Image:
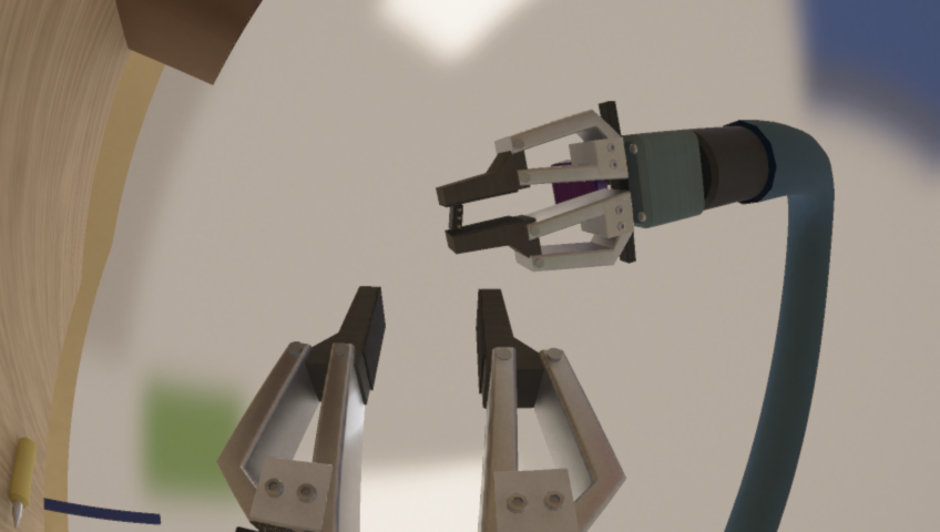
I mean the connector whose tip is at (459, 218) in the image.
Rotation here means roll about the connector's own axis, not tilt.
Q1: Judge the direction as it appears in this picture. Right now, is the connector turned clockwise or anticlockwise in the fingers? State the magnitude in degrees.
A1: 16° clockwise
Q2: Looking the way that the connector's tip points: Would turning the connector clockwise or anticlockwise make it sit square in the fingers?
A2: clockwise
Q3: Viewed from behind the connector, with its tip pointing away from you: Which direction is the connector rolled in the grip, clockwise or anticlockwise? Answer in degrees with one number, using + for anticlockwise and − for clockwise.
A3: +16
